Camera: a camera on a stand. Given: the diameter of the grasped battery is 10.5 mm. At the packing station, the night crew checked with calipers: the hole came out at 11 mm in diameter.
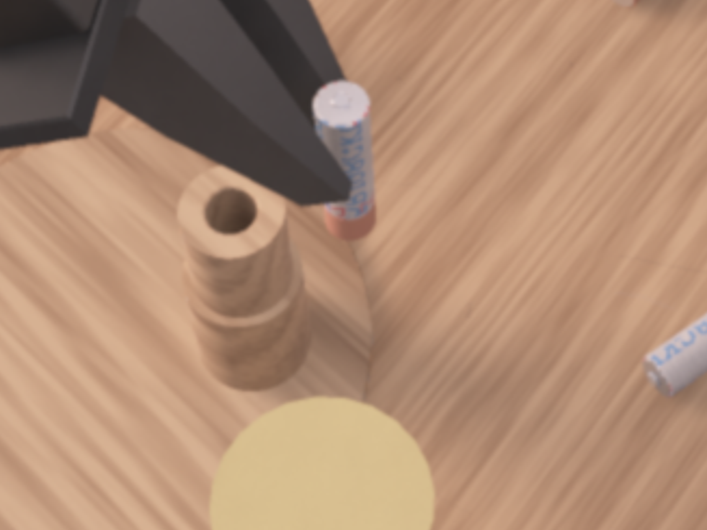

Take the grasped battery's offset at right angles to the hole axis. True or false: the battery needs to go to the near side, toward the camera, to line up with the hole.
False
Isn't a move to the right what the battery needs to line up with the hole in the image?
No
